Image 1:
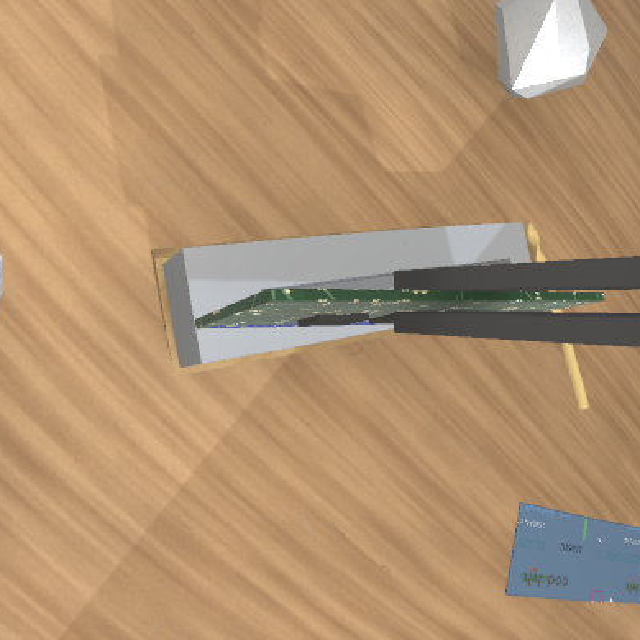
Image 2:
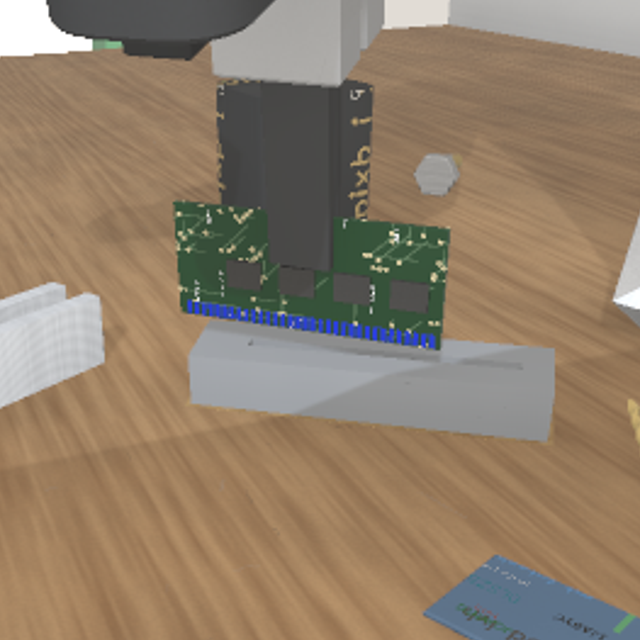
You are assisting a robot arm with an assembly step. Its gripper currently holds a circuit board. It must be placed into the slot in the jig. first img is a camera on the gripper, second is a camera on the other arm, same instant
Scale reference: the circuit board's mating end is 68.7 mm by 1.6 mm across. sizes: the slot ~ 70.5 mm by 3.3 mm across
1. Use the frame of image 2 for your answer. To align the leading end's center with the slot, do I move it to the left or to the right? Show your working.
Leading end at [305, 329], slot at [381, 353]
Gap along the axis ≈ 9.5 mm
Pushed straight in, it lands at [305, 362]
Its miss has a component of 76.0 px to the left
Scale that way ≈ 3.88 px/mm
Offset = 76.0 / 3.88 = 19.6 mm
Final answer: Right

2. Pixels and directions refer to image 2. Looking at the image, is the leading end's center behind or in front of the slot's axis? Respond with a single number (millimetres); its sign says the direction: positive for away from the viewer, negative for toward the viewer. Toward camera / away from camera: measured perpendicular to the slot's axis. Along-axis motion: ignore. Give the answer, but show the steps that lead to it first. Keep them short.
Image 2: leading end at [305, 329], slot at [381, 353]
Image 1: leading end at [367, 320], slot at [405, 278]
Let g be the gap along the axis, d the offset away from image 2's camera, and s the offset to the right in image 2
s ≈ -19.6 mm
In image 2 it looks 5.5 mm out along the axis: 0.88 g + 0.48 d + 0.02 s = 5.5
In image 1 it looks 5.6 mm across the axis (down is positive): -1.0 d - 0.03 s = 5.6
Solving: g = 9.4 mm, d = -5.0 mm
Final answer: -5.0

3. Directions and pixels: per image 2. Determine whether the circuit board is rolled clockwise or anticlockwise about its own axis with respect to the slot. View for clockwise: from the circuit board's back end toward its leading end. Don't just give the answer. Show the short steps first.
Across its leading end, its midline runs from [186, 312] to [434, 348]
Matched to the slot, that would run from [181, 319] to [437, 340]
So it's rolled about 7° clockwise
Final answer: Clockwise
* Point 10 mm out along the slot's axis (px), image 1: [433, 270]
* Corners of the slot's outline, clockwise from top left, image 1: [260, 289], [510, 258], [512, 271], [263, 306]
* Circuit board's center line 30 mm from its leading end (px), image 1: [472, 296]
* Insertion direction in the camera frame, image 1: [-0.54, 0.15, 0.83]
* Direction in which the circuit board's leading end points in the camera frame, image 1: [-0.54, 0.15, 0.83]
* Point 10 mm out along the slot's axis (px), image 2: [382, 319]
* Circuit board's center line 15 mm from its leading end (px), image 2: [305, 275]
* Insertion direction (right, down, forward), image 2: [0.05, 0.85, 0.53]
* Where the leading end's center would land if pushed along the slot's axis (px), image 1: [342, 326]

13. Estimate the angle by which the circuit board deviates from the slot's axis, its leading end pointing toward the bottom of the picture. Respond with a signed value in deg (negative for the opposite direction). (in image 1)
0
